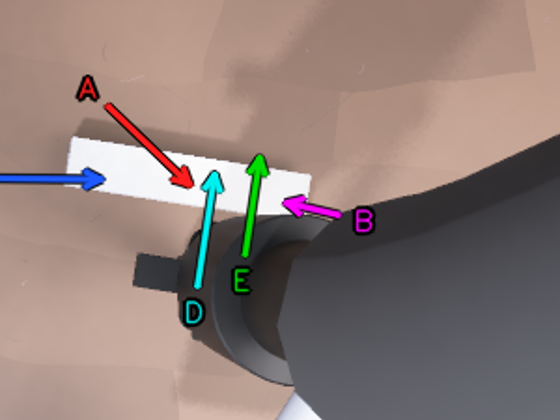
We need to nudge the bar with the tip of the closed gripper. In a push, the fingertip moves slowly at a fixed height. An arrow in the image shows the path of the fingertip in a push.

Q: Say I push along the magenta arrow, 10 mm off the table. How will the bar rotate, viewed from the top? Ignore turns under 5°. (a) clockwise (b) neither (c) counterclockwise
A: b
